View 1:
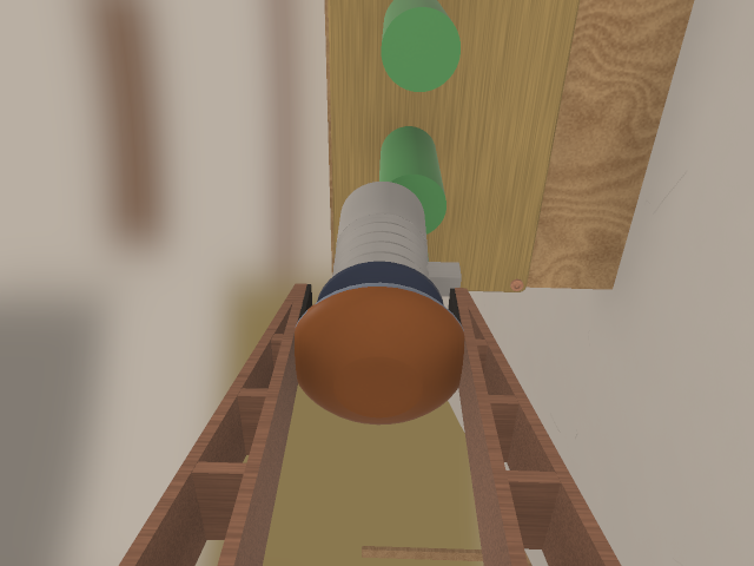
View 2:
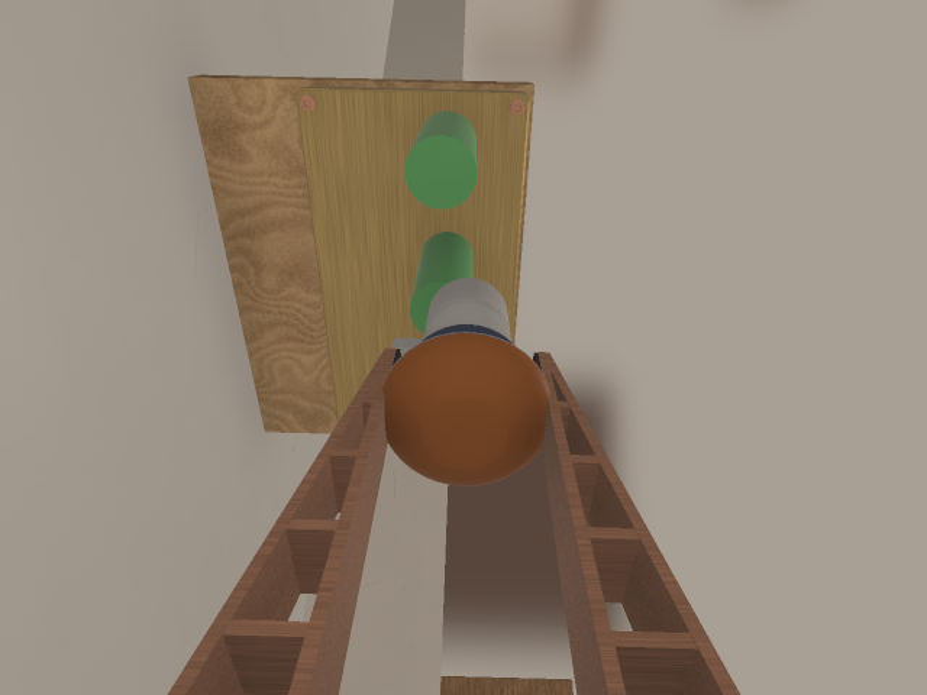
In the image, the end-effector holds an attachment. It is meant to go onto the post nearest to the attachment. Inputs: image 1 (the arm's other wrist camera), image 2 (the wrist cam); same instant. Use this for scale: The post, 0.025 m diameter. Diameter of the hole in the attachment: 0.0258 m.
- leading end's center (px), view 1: (382, 218)
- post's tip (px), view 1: (412, 207)
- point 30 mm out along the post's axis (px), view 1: (414, 246)
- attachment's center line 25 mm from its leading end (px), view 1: (381, 259)
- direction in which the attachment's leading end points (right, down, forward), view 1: [0.02, -0.61, 0.80]
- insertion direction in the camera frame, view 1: [0.02, -0.53, 0.85]
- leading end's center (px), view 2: (468, 315)
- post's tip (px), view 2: (441, 311)
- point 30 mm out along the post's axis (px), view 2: (436, 350)
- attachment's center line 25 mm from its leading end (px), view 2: (467, 342)
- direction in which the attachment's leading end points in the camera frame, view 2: [0.02, -0.43, 0.90]
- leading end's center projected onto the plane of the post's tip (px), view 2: (468, 307)
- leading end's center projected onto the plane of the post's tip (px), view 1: (382, 211)
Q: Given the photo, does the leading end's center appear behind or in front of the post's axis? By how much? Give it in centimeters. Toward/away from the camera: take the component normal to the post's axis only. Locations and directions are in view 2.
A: 0.2 cm in front
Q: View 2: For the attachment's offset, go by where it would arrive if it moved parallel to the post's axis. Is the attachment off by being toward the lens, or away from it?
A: Toward the lens, 2 mm.
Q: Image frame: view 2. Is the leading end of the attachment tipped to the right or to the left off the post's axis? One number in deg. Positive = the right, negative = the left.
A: 0
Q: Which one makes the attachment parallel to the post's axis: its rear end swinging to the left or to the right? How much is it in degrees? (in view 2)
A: 0°
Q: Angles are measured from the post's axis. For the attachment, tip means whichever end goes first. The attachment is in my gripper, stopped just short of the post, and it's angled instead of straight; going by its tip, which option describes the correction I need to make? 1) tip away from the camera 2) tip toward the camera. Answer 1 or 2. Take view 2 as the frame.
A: 2
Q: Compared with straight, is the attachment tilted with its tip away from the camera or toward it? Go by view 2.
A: It's tilted with its tip away from the camera.
